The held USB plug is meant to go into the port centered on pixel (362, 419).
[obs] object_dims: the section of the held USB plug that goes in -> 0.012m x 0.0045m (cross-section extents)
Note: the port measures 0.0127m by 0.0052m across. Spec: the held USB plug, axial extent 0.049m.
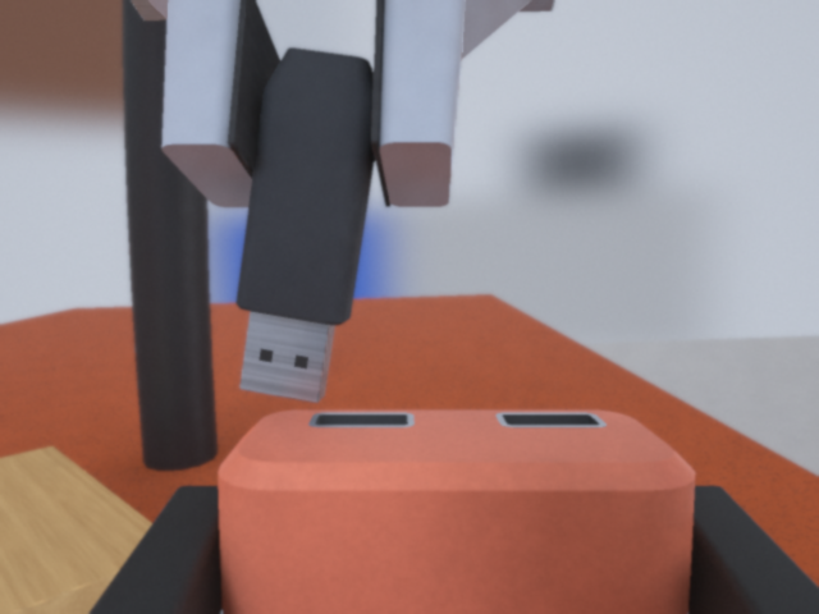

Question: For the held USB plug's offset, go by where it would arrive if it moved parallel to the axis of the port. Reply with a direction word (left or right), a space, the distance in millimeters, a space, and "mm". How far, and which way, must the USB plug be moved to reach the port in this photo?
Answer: right 11 mm
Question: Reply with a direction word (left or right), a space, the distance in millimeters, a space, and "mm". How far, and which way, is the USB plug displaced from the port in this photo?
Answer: left 11 mm
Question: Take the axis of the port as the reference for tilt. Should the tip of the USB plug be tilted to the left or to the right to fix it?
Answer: The tip should be tilted to the right.
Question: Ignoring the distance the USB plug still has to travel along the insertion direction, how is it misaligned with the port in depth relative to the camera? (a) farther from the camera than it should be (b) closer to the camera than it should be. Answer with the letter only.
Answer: a
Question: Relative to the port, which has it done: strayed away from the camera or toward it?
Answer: away
